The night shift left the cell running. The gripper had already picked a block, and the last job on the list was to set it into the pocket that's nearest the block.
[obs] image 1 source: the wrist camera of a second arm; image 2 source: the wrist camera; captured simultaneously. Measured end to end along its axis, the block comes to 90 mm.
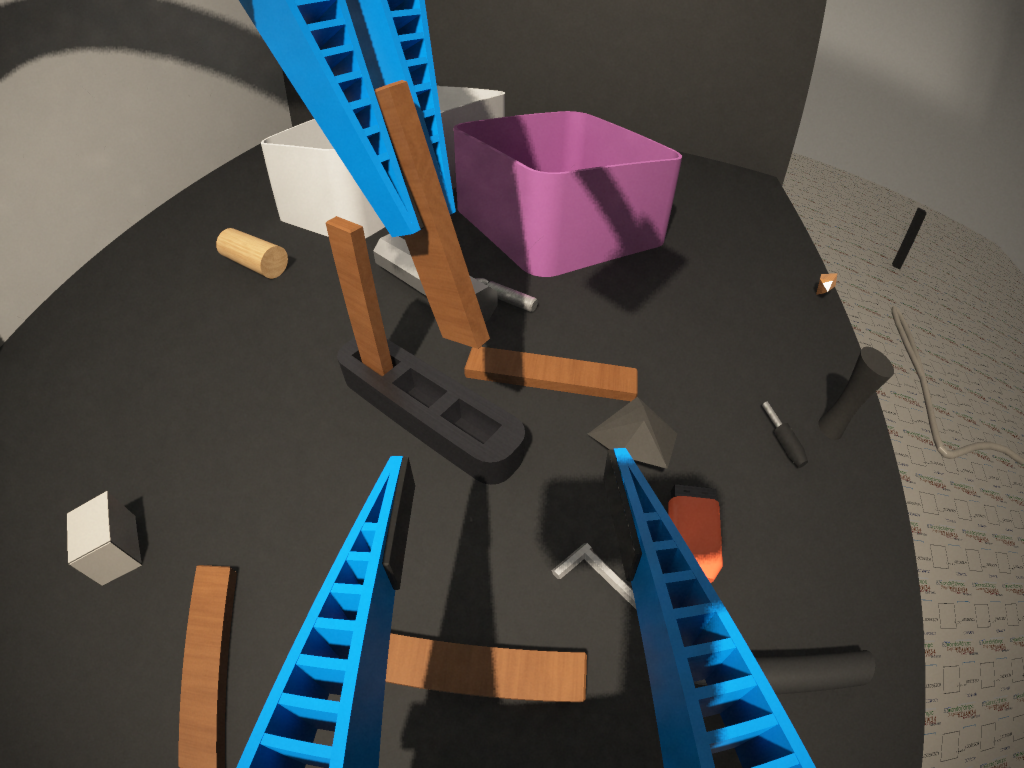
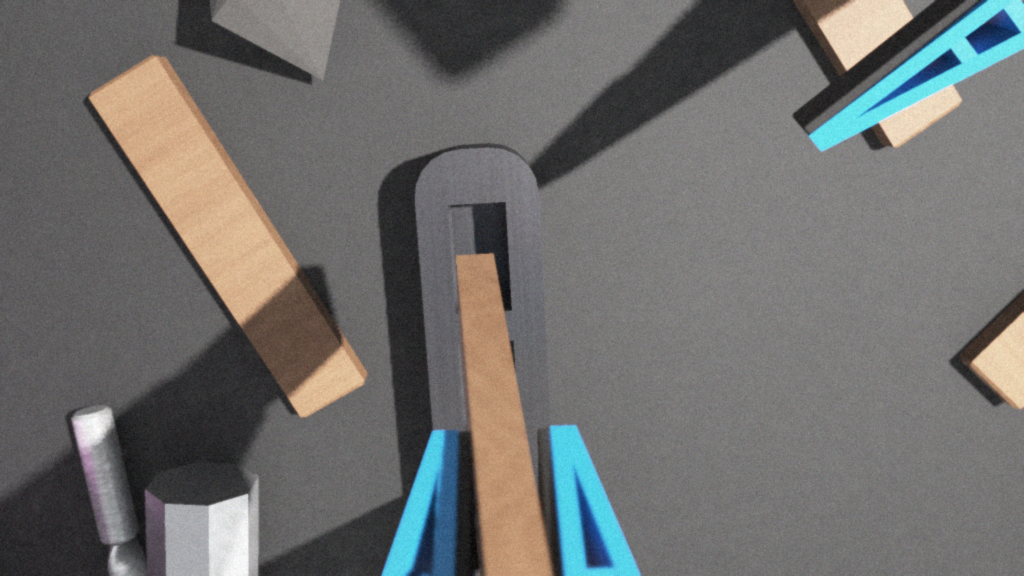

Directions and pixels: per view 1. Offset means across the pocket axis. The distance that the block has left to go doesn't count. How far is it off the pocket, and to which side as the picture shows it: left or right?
0.9 mm to the right

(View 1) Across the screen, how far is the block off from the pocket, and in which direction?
0.9 mm to the right

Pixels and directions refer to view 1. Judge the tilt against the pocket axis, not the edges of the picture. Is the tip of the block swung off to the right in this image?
Yes.

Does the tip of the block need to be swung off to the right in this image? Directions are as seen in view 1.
No.

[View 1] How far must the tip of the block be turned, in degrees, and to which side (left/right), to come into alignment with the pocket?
13 degrees, left

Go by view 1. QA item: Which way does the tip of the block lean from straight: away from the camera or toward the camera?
The tip leans 8° toward the camera.

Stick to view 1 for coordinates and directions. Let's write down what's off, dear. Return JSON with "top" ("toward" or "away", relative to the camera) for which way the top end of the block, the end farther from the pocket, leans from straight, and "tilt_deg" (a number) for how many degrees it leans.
{"top": "away", "tilt_deg": 8}

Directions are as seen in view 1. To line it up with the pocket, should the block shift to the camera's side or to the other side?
the other side

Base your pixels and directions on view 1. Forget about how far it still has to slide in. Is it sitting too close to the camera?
Yes

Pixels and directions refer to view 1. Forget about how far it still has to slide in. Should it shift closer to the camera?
No
